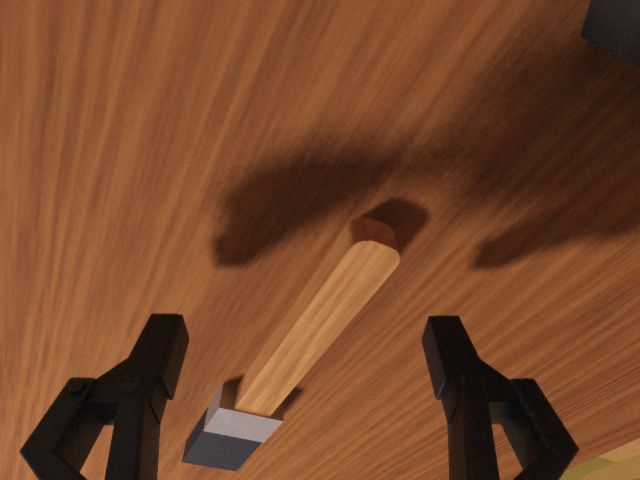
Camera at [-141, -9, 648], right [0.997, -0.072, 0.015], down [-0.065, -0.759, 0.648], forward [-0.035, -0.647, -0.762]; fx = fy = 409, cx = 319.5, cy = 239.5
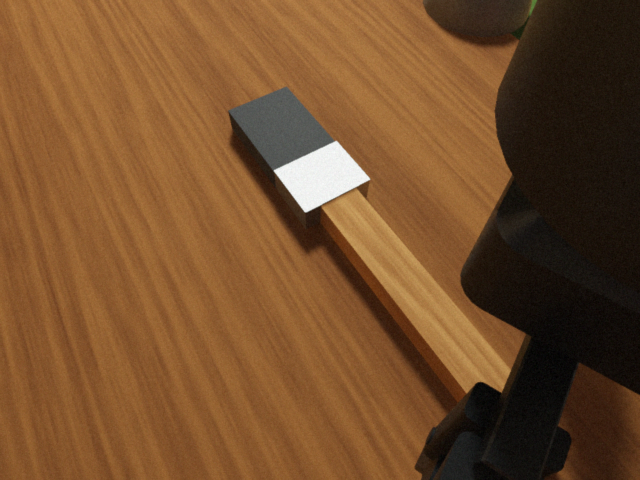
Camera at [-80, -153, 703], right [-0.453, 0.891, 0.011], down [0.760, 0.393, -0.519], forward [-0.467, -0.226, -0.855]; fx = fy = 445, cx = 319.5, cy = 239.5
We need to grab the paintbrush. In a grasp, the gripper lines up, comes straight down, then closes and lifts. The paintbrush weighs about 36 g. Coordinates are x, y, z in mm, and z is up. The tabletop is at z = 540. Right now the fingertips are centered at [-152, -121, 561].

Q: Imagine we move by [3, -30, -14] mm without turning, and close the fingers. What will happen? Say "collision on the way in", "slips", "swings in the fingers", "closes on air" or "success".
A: success
